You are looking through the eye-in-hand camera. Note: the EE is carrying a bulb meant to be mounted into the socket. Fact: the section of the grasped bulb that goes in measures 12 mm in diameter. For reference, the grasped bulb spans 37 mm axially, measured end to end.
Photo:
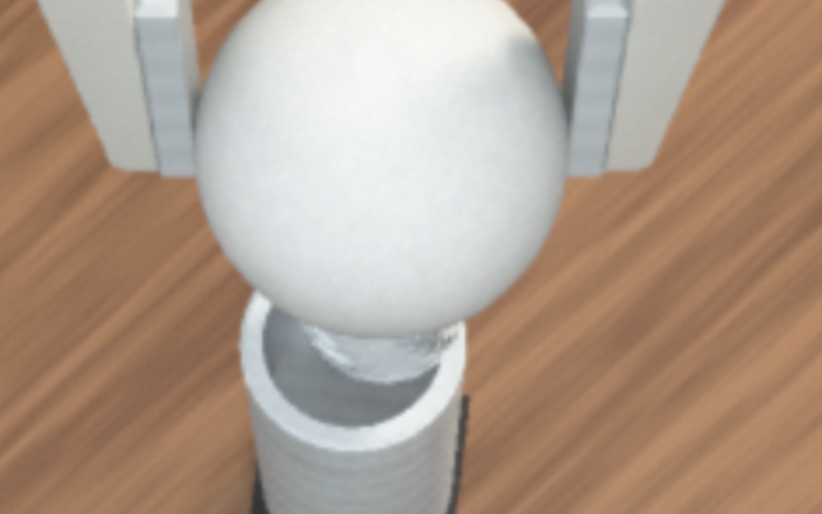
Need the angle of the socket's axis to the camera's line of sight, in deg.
21

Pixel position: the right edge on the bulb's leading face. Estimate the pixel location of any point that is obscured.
[463, 305]

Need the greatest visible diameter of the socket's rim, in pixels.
182

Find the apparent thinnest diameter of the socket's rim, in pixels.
170

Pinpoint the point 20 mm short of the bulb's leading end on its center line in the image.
[381, 190]

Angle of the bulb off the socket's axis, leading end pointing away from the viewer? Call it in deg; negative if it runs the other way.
1

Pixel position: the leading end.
[381, 306]

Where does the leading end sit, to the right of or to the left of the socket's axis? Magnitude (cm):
0.2 cm right

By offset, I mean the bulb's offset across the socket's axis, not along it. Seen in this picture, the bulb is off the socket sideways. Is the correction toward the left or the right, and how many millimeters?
Toward the left, 2 mm

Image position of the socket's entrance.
[353, 341]

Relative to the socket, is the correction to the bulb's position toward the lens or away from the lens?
Toward the lens

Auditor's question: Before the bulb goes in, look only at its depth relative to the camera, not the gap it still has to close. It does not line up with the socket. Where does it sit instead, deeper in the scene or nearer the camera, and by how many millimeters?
Deeper in the scene, 2 mm

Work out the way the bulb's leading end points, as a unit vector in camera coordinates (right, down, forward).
[0.00, 0.20, 0.98]

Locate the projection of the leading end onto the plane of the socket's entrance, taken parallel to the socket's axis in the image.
[381, 307]

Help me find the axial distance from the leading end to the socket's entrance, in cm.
0.0
